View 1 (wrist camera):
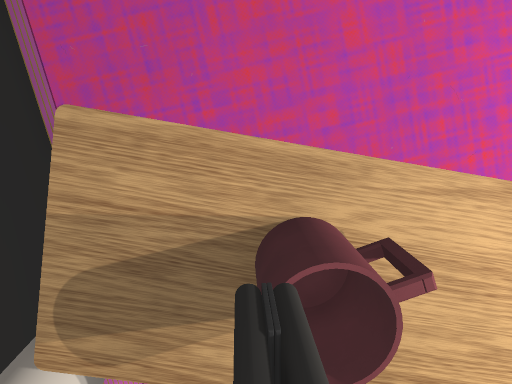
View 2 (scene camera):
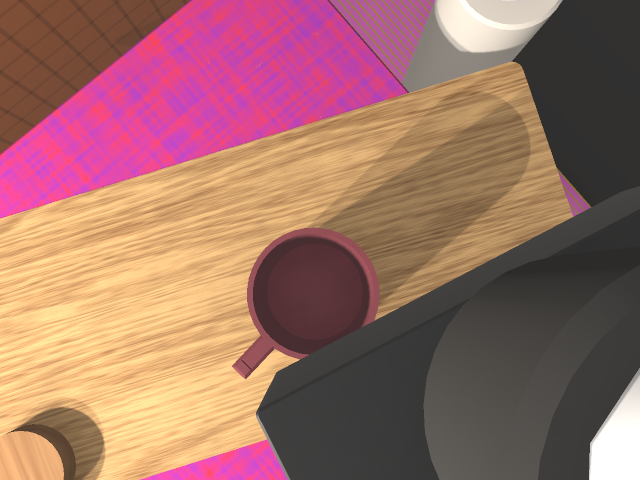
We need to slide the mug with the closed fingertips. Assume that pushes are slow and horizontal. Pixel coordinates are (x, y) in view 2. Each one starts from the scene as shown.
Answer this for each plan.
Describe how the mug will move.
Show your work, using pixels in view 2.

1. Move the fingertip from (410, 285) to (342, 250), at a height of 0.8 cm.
Center of mass: (308, 298)
Looking along the push, its line passes 4.3 cm right of the center of mass.
Pushing on the right turns it counterclockwise.
Answer: It slides, and turns counterclockwise by about 45° (seen from above).

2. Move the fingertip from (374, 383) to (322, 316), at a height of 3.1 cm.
Center of mass: (308, 298)
The line of the push goes through the center of mass.
That leaves almost no lever to turn it.
Answer: It slides along with almost no turn.
